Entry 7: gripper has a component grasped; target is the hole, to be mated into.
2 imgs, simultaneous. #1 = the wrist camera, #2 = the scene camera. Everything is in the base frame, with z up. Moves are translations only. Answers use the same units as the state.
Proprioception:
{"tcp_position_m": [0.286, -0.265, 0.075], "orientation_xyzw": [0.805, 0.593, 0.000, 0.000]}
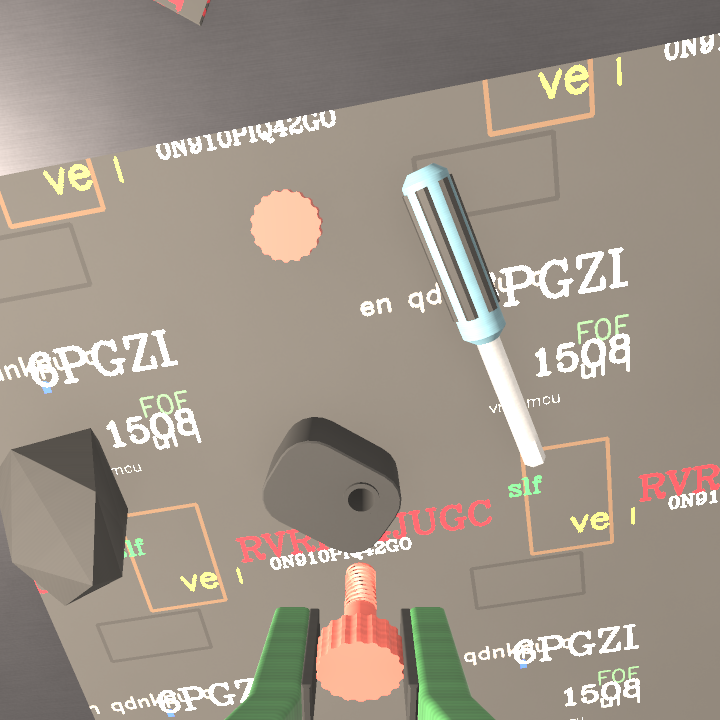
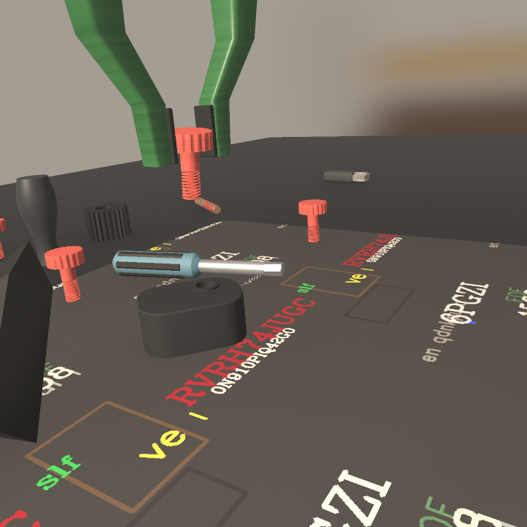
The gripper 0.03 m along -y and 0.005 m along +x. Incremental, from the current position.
[0.005, -0.030, 0.000]
